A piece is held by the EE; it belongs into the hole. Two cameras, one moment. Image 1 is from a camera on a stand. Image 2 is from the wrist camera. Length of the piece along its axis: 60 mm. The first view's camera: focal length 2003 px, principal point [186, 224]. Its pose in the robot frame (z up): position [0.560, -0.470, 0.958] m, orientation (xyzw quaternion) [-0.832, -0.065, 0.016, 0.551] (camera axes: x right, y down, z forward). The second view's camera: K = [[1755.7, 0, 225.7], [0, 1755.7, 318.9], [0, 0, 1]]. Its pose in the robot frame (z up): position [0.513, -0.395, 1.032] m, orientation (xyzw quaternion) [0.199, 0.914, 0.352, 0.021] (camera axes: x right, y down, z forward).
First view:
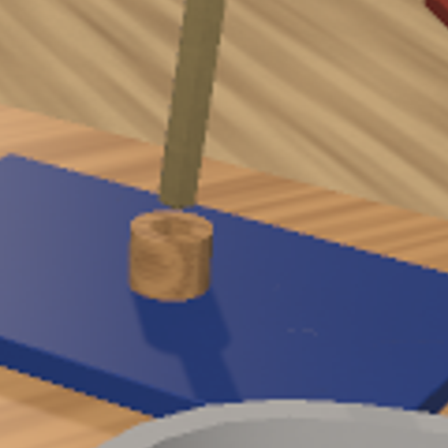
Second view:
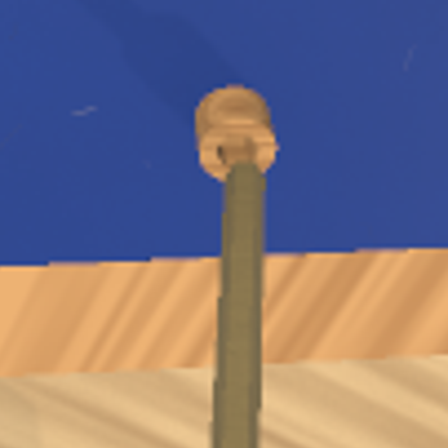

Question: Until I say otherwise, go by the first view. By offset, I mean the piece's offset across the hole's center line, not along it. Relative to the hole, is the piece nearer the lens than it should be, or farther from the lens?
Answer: Farther
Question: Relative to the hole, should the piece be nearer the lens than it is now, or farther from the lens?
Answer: Nearer
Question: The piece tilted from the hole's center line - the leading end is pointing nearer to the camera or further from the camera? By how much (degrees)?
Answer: further, 6°
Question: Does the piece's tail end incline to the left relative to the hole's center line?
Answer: no
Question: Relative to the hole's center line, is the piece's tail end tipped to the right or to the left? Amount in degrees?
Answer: right, 5°
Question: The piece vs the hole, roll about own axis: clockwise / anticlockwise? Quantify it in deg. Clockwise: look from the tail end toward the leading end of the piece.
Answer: Hard to tell from this view: probably between 25° clockwise and 7° anticlockwise. A closer look or another angle would help.
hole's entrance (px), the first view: [171, 226]
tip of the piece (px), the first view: [176, 200]
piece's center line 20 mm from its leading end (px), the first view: [203, 19]
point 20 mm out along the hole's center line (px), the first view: [180, 36]
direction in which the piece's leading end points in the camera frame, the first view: [-0.13, 0.86, 0.49]
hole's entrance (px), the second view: [237, 151]
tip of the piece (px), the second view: [245, 175]
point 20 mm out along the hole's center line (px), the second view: [259, 268]
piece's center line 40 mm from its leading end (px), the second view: [236, 421]
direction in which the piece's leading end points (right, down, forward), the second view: [0.03, -0.61, 0.79]
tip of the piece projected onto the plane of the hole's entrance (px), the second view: [242, 163]
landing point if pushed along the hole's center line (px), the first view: [175, 220]
